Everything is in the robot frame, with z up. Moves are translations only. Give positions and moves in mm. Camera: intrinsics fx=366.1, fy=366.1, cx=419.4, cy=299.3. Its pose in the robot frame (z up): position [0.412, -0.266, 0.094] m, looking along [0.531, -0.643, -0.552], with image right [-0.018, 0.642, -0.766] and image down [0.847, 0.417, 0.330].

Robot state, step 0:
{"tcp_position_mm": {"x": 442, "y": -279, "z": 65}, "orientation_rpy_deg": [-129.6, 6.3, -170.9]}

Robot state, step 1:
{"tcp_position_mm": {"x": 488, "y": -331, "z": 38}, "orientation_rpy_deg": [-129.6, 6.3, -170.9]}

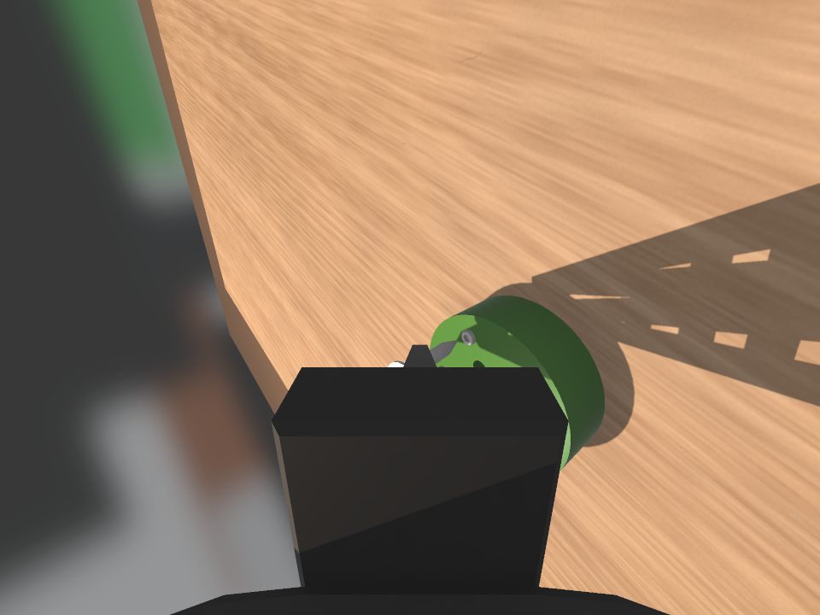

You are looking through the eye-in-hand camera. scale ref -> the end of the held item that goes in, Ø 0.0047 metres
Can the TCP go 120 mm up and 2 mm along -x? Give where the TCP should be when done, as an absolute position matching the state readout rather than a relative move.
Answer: {"x": 486, "y": -331, "z": 158}

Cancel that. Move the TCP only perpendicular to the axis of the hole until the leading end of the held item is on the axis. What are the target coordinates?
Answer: {"x": 493, "y": -320, "z": 38}
